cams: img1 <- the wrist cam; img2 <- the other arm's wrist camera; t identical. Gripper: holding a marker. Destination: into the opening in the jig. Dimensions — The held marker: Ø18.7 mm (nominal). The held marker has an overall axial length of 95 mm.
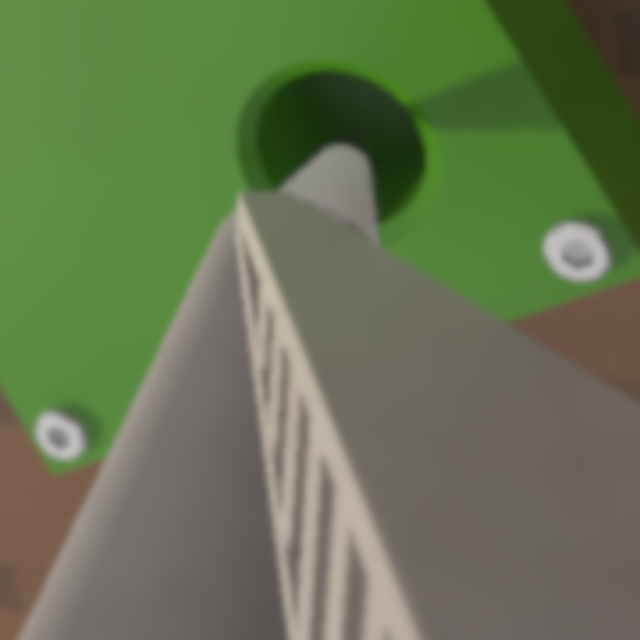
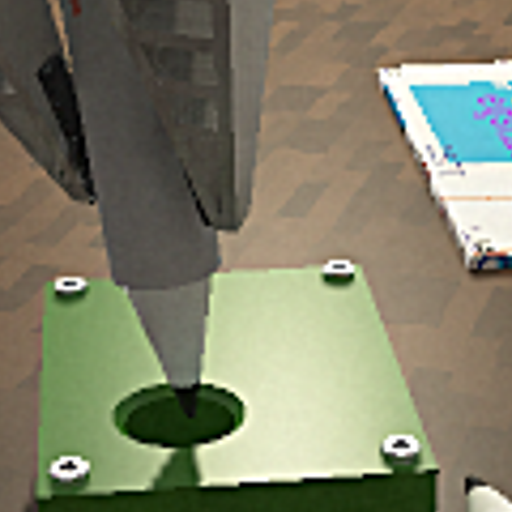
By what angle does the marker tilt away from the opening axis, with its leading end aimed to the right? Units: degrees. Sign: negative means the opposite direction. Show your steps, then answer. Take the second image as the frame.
Leading end at (191, 415)
50 mm back along its center line: (144, 137)
If it were straight, that would be at (178, 141)
The difference has a component of 34.2 px to the left
At about 6.26 px/mm, that's 34.2 / 6.26 = 5.5 mm
Its tail end leans asin(5.5 / 50) = 6° that way, so its leading end points to the right
Answer: 6
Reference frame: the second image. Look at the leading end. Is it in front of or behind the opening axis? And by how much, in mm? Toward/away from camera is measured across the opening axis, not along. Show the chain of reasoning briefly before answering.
The second image: leading end at (191, 415), opening at (179, 413)
The first image: leading end at (356, 135), opening at (335, 156)
Let g be the gap along the axis, d the offset away from the second image's camera, and s the offset to the right in the second image
s ≈ 2.1 mm
In the second image it looks -0.4 mm out along the axis: 0.87 g + 0.49 d = -0.4
In the first image it looks 1.0 mm across the axis (right is positive): -0.61 d - 0.79 s = 1.0
Solving: g = 2.0 mm, d = -4.4 mm
Answer: 4.4 mm in front
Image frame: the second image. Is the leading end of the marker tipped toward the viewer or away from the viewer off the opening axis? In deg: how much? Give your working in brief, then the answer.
If it were straight, the marker would be seen about 60° from end-on
It's seen about 65° from end-on
Its tail end leans 65 - 60 = 5° away from the viewer, so its leading end points toward the viewer
Answer: 5° toward
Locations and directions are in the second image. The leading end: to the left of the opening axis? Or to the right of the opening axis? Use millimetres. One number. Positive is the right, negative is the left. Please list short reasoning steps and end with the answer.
Leading end at (191, 415), opening at (179, 413)
Gap along the axis ≈ 2.0 mm
Pushed straight in, it lands at (191, 425)
Its miss has a component of 11.5 px to the right
Scale that way ≈ 5.6 px/mm
Offset = 11.5 / 5.6 = 2.1 mm
Answer: 2.1
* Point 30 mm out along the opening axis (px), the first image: (273, 281)
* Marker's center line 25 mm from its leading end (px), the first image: (307, 264)
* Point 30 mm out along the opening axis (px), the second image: (171, 259)
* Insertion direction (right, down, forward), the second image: [0.02, 0.84, 0.54]
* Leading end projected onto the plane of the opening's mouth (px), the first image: (360, 128)
